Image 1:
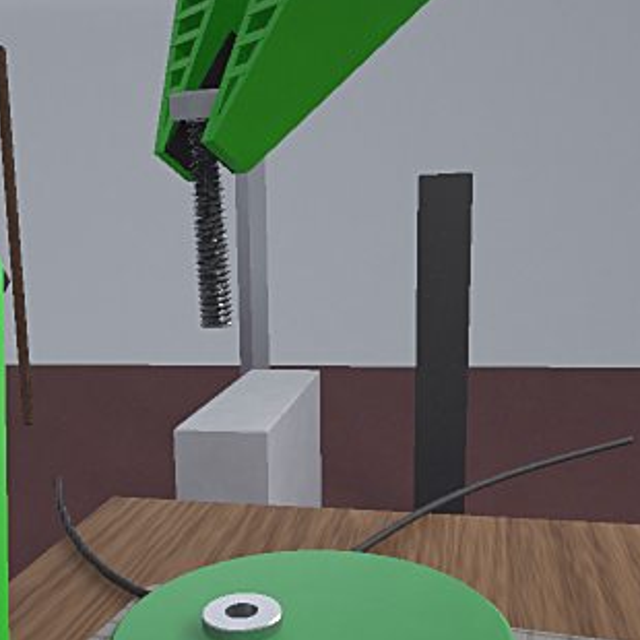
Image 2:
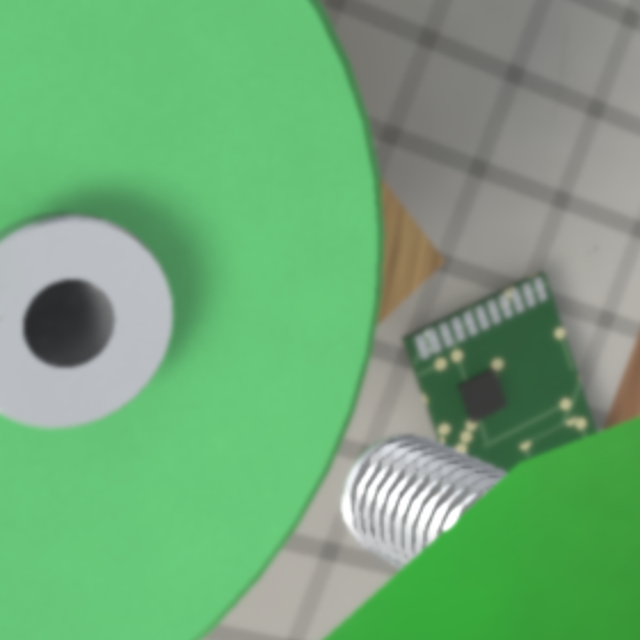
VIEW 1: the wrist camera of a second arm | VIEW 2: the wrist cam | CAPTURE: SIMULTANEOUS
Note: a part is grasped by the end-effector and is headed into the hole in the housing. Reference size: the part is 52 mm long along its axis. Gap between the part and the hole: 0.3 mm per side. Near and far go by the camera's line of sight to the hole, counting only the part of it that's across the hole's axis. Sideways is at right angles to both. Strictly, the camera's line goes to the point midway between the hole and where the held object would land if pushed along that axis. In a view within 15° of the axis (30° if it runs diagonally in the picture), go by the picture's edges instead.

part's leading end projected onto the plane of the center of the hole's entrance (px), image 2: [67, 310]
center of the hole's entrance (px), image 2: [69, 323]
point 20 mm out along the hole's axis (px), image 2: [135, 361]
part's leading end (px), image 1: [217, 325]
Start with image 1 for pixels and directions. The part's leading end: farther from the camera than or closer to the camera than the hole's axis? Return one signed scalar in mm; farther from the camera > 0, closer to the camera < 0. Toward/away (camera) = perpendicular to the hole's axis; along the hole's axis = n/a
-1.3
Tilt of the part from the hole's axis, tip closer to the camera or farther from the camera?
farther
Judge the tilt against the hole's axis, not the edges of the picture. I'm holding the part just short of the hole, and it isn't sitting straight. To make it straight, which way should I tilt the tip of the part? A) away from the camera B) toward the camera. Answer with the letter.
B
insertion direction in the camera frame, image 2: [-0.58, -0.07, 0.81]
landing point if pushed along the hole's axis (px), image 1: [242, 612]
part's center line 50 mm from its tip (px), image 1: [201, 100]
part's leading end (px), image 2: [397, 493]
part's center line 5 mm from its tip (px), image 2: [430, 509]
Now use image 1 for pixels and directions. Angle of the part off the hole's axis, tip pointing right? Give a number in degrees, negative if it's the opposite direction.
-1
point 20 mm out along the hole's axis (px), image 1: [235, 537]
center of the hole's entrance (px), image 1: [241, 610]
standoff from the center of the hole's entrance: 74.0 mm
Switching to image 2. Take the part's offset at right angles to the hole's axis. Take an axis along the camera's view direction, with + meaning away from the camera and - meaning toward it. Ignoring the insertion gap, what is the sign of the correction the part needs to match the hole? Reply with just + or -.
+
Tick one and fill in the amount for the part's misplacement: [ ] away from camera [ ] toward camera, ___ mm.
Toward camera, 0.9 mm
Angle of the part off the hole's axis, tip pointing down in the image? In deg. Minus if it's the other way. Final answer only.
1
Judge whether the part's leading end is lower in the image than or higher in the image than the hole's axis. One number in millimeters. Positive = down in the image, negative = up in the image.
-1.0
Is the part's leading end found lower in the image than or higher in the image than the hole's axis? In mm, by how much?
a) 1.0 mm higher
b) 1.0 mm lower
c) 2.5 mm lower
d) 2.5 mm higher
a
